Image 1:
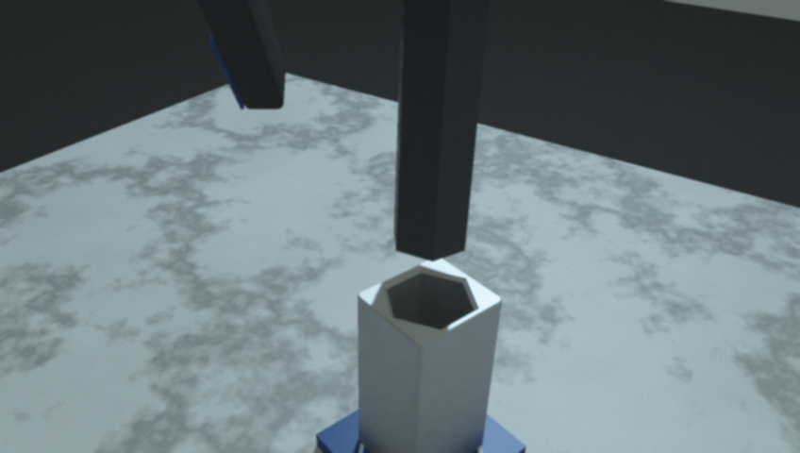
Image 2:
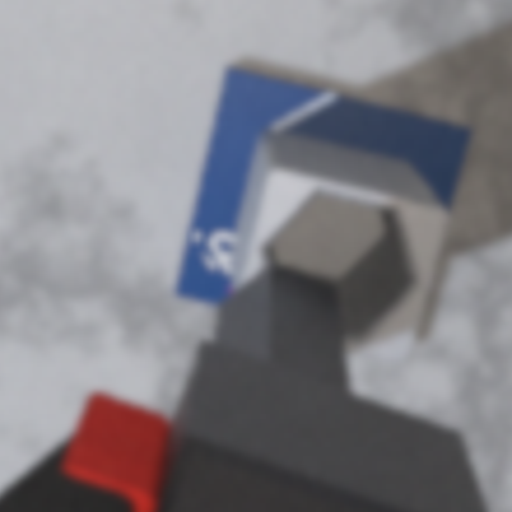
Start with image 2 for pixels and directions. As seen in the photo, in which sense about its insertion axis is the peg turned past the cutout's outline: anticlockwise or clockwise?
clockwise
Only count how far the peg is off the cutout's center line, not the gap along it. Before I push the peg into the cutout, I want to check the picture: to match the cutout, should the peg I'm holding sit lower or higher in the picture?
higher
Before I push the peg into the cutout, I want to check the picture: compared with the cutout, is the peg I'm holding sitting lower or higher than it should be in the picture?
lower
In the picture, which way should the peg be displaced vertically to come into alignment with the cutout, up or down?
Up
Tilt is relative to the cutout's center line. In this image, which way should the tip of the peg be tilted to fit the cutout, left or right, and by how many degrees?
Left, 2 degrees
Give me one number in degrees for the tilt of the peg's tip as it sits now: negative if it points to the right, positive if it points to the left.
-2°
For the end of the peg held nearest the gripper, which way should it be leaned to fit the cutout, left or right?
right
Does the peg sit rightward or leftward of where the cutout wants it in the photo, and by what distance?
Leftward, 8.3 mm
